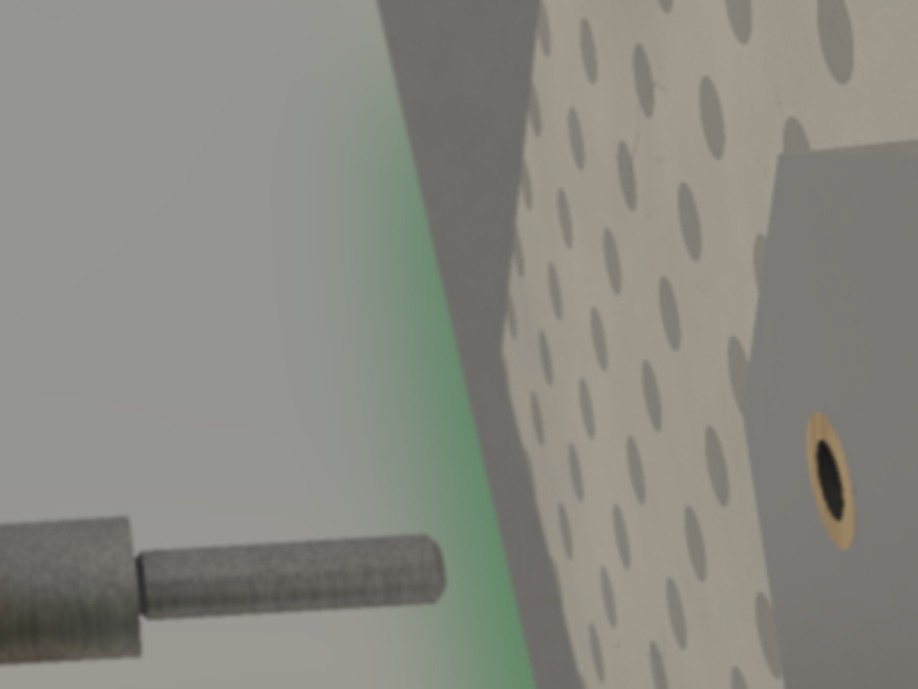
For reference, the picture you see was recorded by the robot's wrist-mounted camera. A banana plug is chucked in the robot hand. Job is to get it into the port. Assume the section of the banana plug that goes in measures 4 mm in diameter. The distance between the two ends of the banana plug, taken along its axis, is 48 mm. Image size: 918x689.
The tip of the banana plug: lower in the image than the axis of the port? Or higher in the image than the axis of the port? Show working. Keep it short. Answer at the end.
Tip at (440, 568), port at (830, 480)
Gap along the axis ≈ 23.2 mm
Pushed straight in, it lands at (850, 531)
Its miss has a component of 53.7 px down in the image
Scale that way ≈ 18.07 px/mm
Offset = 53.7 / 18.07 = 3.0 mm
Final answer: Lower
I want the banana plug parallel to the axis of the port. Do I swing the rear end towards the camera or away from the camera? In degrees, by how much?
Away, 4°
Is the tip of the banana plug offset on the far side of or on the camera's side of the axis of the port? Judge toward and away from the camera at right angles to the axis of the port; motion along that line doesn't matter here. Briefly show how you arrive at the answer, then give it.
Tip at (440, 568), port at (830, 480)
Gap along the axis ≈ 23.2 mm
Pushed straight in, it lands at (850, 531)
Its miss has a component of 8.7 px towards the camera
Scale that way ≈ 4.97 px/mm
Offset = 8.7 / 4.97 = 1.8 mm
Final answer: Camera's side
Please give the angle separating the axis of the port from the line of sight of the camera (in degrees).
75°
